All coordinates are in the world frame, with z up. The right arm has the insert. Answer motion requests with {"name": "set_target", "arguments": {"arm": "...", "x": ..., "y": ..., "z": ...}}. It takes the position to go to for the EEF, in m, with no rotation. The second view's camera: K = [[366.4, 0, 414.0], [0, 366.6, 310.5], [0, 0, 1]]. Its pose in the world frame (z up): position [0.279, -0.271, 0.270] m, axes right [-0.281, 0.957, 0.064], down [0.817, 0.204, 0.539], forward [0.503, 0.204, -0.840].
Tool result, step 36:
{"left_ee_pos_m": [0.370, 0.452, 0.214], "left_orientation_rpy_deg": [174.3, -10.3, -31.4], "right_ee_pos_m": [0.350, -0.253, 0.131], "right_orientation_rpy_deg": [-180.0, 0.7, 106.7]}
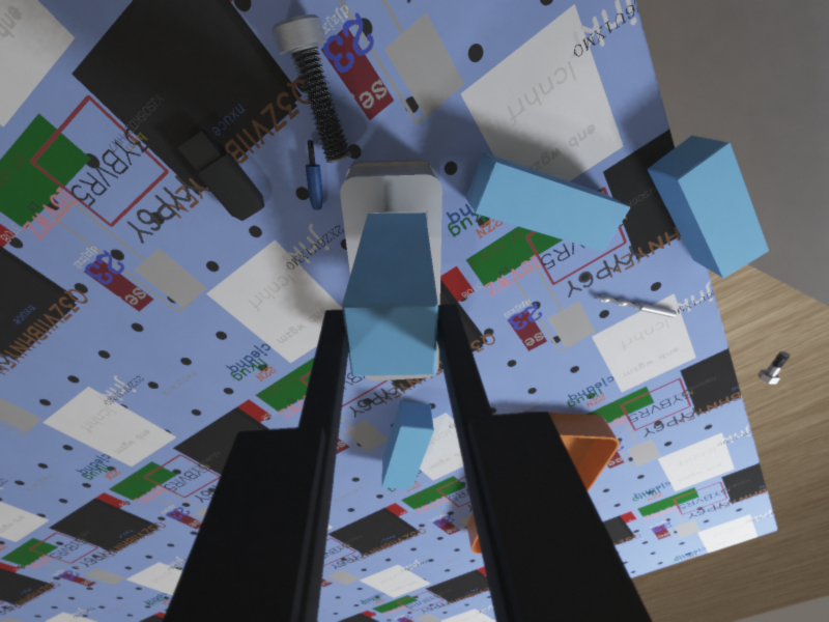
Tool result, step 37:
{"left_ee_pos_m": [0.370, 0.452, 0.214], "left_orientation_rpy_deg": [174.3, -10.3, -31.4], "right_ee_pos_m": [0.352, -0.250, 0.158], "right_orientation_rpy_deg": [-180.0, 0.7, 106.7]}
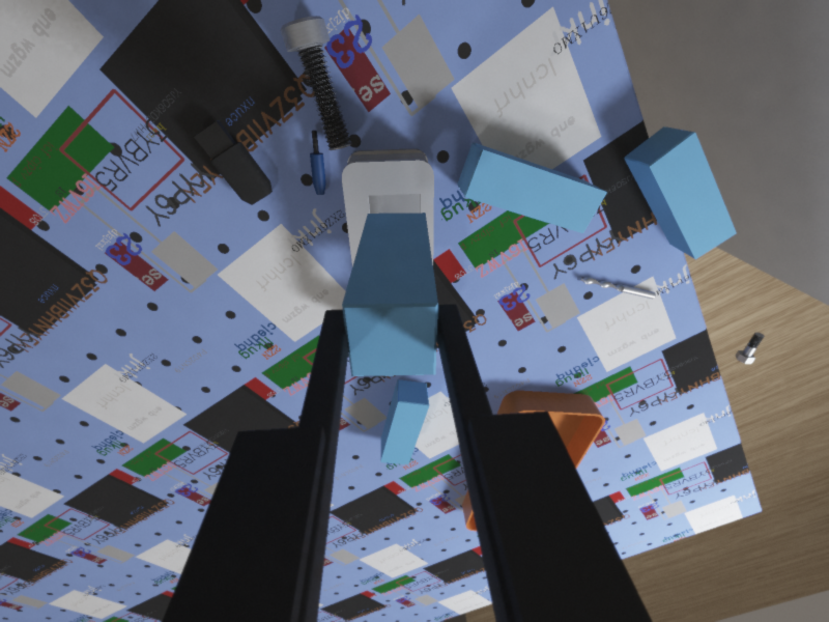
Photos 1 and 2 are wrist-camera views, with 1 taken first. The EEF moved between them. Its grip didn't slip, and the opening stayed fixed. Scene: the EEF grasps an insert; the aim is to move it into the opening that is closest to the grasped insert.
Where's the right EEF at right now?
[0.352, -0.250, 0.158]
